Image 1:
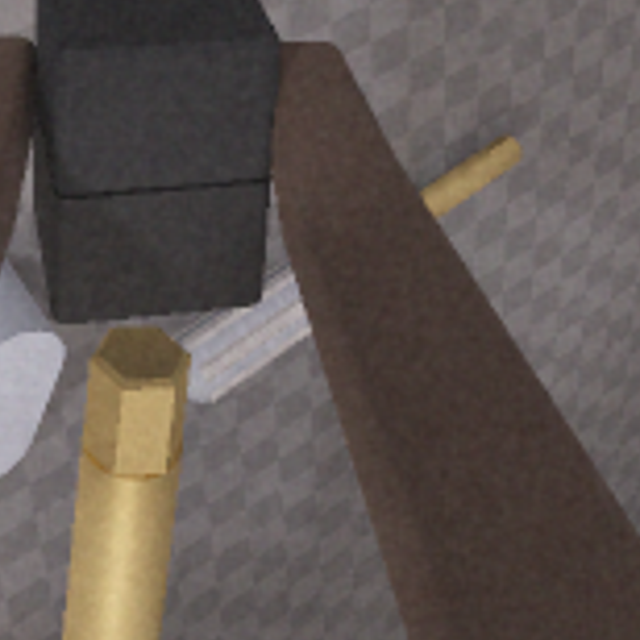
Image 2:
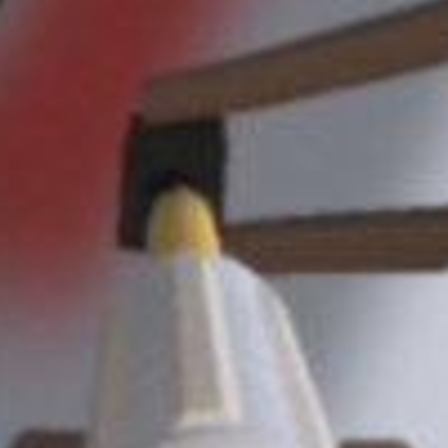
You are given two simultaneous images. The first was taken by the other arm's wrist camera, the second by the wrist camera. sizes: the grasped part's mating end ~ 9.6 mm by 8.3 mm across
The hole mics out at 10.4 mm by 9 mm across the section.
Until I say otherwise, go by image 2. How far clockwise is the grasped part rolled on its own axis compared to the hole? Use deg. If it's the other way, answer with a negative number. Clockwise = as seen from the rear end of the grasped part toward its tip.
-1

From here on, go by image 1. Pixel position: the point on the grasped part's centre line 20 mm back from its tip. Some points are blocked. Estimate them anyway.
(123, 527)

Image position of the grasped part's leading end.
(141, 352)

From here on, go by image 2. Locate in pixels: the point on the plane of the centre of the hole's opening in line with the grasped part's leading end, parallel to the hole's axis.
(181, 199)

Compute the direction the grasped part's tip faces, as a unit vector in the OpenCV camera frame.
[-0.05, -0.14, 0.99]

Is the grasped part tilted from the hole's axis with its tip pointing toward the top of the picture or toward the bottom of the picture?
down

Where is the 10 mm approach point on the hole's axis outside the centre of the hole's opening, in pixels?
(169, 214)

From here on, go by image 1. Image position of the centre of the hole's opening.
(143, 250)

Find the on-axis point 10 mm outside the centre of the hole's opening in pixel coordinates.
(139, 339)

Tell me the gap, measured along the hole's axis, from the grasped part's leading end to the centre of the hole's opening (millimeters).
10.1

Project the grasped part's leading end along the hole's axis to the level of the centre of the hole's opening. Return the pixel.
(145, 261)

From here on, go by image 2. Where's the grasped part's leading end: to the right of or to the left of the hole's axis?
right

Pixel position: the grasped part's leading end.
(179, 215)

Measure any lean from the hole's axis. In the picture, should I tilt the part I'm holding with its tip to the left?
No

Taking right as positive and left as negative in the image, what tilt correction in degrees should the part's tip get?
3°

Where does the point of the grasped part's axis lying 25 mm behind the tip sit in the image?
(183, 249)

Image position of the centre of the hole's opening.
(171, 198)
